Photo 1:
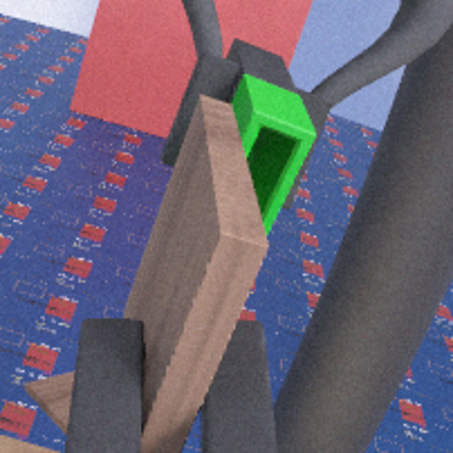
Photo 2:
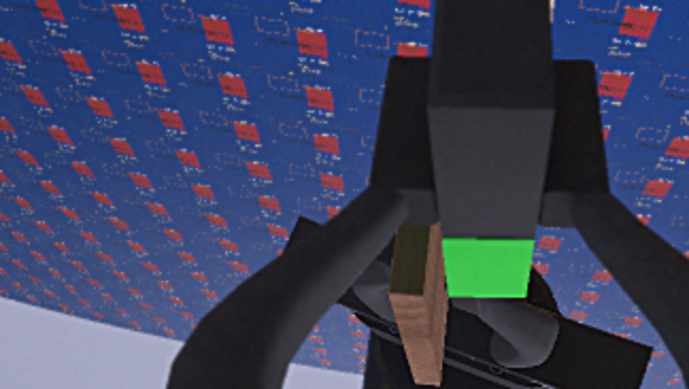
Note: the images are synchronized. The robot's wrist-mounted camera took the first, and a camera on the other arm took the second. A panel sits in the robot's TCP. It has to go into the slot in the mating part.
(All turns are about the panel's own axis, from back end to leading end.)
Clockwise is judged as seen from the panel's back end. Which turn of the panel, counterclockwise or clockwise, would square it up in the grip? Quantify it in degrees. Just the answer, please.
18° counterclockwise
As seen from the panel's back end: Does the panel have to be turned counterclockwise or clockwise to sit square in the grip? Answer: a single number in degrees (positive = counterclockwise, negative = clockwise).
18
